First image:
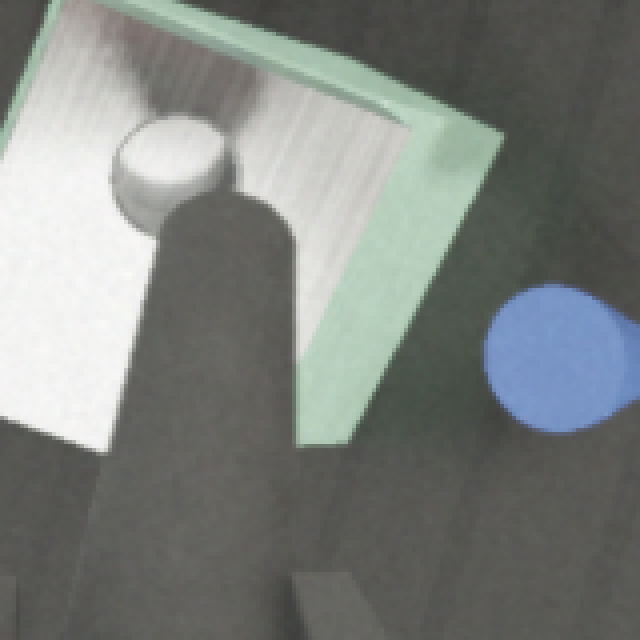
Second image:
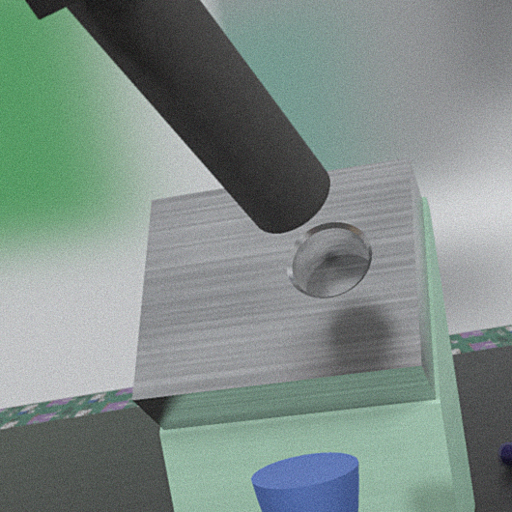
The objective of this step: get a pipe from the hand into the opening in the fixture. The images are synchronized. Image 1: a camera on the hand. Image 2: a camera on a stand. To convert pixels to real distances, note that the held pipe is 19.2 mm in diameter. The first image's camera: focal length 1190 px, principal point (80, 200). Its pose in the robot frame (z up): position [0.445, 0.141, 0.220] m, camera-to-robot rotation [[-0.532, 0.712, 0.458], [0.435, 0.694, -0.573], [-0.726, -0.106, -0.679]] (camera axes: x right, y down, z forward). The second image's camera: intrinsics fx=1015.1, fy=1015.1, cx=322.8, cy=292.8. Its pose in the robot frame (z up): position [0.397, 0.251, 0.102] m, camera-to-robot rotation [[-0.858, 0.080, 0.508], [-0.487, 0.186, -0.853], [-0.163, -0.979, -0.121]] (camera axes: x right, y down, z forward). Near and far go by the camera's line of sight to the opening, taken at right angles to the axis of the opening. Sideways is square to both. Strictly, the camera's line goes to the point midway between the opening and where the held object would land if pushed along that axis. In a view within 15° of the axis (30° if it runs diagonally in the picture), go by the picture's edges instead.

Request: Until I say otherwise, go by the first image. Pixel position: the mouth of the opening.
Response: (176, 179)

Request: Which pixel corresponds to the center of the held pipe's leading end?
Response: (225, 254)

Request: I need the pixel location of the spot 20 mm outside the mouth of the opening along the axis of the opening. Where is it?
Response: (188, 216)

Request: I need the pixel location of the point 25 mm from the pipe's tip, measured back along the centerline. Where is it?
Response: (213, 356)

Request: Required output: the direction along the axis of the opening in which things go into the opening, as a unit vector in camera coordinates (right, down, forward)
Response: [-0.01, -0.28, 0.96]

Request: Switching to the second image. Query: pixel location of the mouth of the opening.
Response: (328, 259)

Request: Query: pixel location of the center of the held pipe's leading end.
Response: (290, 197)

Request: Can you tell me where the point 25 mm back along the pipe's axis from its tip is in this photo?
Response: (230, 122)

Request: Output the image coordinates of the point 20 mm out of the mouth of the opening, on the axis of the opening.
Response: (306, 215)

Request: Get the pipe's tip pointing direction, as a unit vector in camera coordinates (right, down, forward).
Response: [0.46, 0.53, 0.71]

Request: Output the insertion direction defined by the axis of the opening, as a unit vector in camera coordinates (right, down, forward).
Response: [0.26, 0.48, 0.84]

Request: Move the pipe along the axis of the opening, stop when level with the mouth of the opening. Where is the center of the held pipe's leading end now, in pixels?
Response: (329, 273)

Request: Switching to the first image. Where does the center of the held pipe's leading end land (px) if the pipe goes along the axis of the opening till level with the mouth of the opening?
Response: (199, 187)

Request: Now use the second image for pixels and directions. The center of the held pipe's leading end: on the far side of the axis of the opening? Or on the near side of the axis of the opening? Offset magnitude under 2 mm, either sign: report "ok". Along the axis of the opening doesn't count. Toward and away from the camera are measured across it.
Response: near side

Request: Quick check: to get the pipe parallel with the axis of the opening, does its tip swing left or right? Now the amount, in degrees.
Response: left, 9°

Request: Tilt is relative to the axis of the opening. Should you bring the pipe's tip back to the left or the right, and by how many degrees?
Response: The left, 9°

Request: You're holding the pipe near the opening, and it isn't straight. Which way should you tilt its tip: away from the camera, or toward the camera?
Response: away

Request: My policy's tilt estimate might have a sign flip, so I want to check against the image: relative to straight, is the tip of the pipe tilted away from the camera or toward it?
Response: The tip is tilted toward the camera.

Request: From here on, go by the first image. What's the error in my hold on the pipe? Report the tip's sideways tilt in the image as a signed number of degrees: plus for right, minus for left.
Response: 13°
